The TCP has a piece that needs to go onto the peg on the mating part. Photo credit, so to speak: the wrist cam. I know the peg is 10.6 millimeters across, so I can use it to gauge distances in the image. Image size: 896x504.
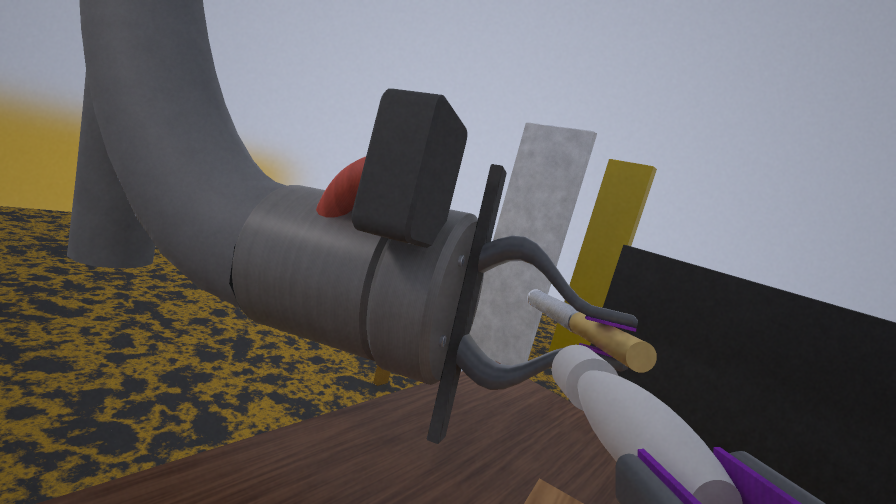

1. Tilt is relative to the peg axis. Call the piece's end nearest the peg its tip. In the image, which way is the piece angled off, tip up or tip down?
Tip up
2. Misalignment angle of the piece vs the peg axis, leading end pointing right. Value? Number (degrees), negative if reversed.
0
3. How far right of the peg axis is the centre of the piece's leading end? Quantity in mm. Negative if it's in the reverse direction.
-26
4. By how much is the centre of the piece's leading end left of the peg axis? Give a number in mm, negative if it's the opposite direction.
+26
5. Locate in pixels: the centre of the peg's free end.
[641, 357]
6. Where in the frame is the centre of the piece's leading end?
[575, 368]
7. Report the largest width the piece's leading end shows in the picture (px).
49
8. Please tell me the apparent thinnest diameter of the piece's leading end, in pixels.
47
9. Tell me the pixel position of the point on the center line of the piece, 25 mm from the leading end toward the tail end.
[607, 399]
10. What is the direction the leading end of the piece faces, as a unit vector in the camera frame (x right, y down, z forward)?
[-0.03, -0.05, 1.00]
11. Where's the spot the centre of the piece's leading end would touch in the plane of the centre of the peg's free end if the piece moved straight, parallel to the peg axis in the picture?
[566, 360]
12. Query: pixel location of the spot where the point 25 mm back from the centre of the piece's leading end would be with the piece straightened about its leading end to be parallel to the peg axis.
[607, 396]
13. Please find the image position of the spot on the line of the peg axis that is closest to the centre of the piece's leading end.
[654, 364]
